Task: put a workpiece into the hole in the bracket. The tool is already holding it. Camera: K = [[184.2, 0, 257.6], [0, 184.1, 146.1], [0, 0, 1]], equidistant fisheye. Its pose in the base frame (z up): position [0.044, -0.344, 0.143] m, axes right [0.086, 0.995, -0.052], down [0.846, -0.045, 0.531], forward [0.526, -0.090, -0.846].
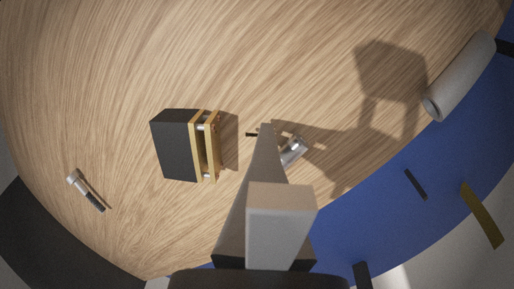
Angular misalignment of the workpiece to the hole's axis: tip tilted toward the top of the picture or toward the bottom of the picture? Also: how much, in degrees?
down, 1 degree
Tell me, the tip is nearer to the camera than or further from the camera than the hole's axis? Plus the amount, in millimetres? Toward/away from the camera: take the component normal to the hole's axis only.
Hard to tell from this view: probably between 7 mm nearer and 7 mm further. A closer look or another angle would help.
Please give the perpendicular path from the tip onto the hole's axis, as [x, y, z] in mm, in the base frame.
[0.0, 0.0, -0.4]
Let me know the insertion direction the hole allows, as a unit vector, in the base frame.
[-0.14, -0.99, 0.00]
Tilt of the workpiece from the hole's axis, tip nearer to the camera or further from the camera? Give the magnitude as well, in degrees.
Unclear from this view: probably between 18 degrees nearer and 32 degrees further. I'd look again from closer, or from another side.
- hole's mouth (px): [216, 132]
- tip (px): [245, 134]
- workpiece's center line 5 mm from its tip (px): [251, 134]
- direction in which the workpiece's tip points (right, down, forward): [-1.00, -0.06, 0.01]
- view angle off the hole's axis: 76 degrees
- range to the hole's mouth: 15.2 cm
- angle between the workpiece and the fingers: 90 degrees
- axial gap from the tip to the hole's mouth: 24 mm
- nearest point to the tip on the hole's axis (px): [245, 134]
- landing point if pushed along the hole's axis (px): [215, 132]
